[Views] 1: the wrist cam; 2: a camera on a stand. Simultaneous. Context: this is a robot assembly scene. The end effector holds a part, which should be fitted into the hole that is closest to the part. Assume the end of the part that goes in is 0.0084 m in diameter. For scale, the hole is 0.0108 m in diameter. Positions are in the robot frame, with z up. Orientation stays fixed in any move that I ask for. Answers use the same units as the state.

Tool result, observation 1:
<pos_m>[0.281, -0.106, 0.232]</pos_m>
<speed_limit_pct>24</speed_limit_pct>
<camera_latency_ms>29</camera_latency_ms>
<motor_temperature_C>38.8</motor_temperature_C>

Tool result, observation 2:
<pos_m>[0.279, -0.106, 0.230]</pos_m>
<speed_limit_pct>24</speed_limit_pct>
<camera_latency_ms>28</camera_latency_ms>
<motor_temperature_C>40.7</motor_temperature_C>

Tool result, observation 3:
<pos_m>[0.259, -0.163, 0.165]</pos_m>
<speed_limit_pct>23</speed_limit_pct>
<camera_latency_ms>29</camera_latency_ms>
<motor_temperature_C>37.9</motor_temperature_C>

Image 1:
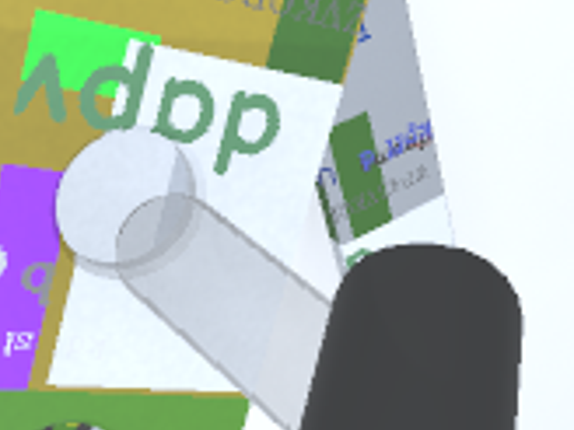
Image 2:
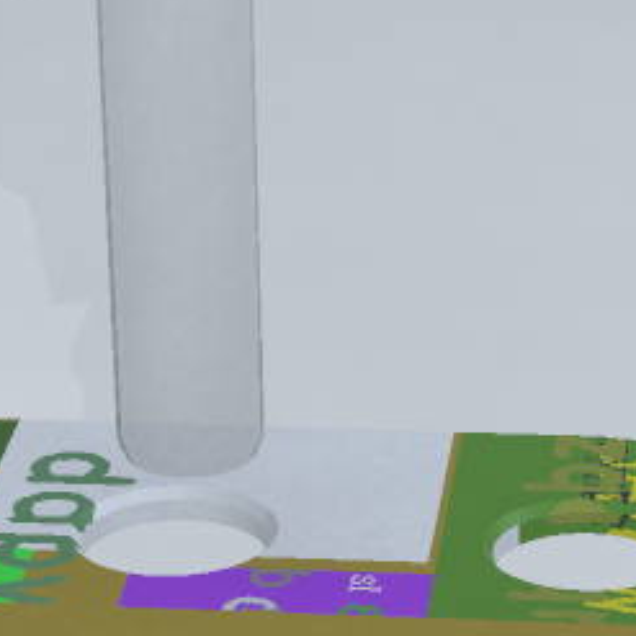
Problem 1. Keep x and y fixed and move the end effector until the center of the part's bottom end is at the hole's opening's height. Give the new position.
[0.259, -0.163, 0.160]

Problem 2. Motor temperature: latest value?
37.9 C
